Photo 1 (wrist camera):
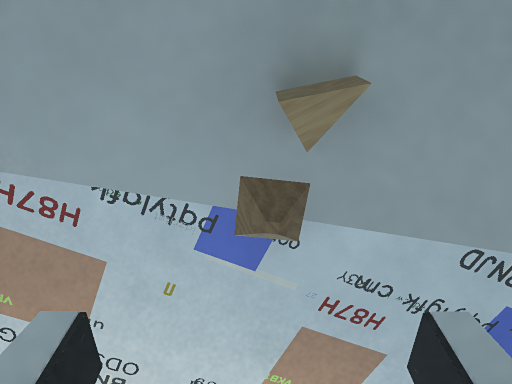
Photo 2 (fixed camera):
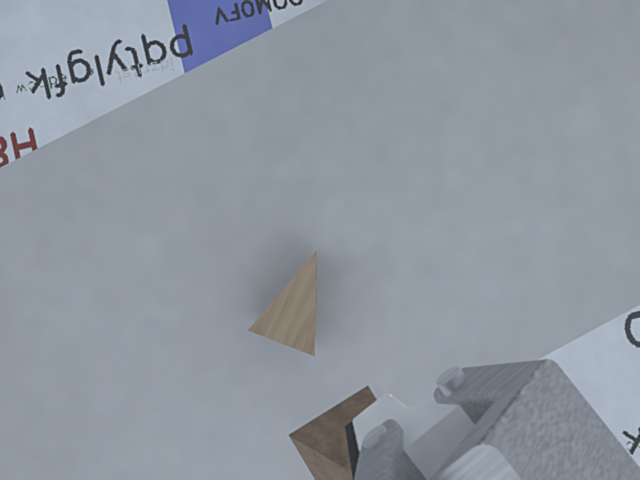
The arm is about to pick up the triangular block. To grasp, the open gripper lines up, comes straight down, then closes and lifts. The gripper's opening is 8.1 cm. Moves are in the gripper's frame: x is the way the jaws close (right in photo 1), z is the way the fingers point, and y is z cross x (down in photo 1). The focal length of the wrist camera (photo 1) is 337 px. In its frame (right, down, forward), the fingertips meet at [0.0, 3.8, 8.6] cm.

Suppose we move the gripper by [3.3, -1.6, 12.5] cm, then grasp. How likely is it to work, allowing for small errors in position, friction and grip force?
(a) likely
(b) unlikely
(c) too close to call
c
